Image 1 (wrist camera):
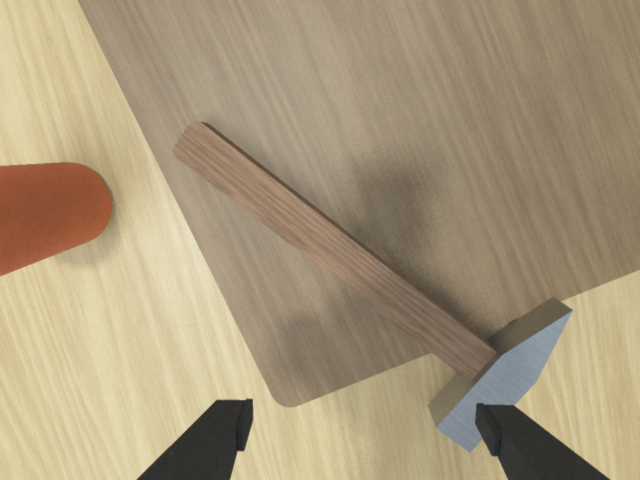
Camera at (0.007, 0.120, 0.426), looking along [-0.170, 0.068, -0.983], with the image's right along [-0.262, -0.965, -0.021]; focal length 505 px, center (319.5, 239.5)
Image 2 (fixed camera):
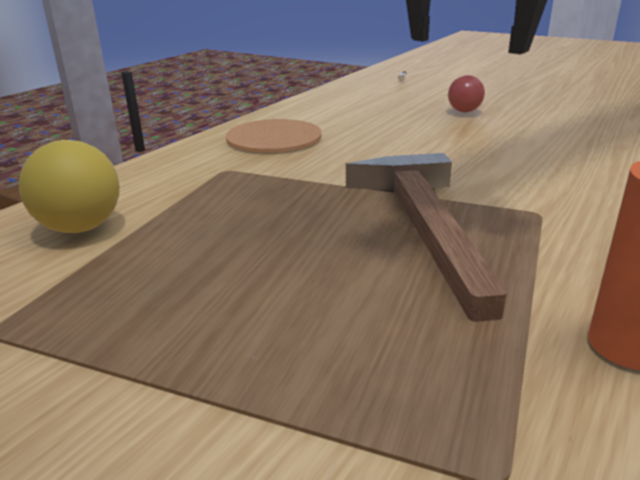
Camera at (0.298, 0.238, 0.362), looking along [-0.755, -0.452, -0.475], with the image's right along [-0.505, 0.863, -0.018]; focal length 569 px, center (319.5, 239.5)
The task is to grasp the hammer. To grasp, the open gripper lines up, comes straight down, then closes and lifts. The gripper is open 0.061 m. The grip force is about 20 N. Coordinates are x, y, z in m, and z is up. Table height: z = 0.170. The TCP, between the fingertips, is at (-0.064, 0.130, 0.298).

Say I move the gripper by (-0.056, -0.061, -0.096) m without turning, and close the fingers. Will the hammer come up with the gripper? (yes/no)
no

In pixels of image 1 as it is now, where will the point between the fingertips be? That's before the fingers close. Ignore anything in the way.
(505, 382)

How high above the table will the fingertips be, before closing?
0.032 m

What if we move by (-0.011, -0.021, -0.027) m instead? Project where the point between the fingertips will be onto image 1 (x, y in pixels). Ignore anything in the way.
(428, 385)
